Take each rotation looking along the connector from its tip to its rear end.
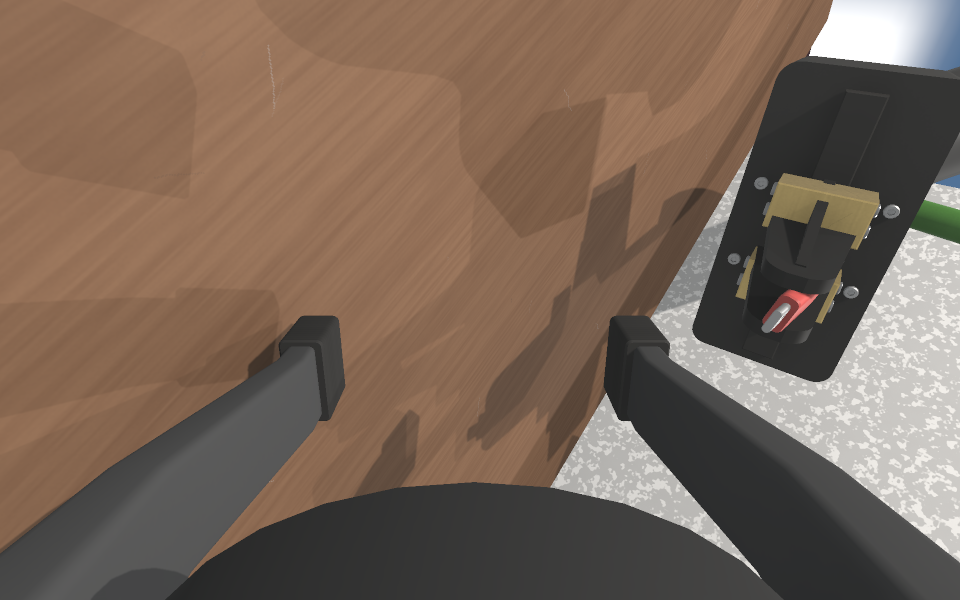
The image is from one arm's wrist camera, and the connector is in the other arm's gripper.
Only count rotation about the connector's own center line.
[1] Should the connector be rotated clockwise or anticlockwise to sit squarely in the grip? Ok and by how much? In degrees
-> 12 degrees anticlockwise
